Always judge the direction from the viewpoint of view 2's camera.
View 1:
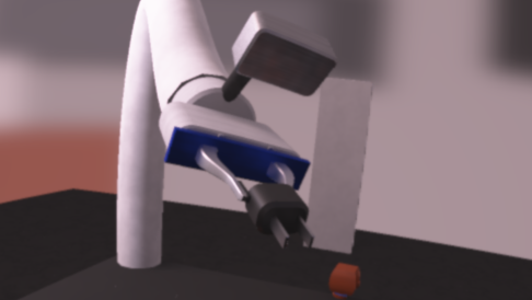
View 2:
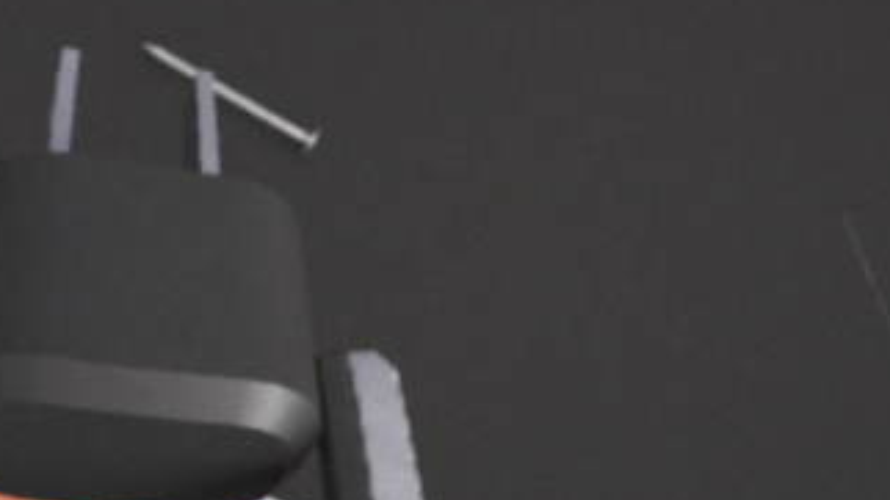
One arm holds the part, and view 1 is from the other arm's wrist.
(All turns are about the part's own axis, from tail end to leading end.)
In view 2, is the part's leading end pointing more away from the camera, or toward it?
away
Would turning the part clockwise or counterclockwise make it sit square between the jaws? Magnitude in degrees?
11 degrees counterclockwise
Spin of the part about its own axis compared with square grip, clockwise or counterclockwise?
clockwise
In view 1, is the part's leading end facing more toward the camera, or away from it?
toward
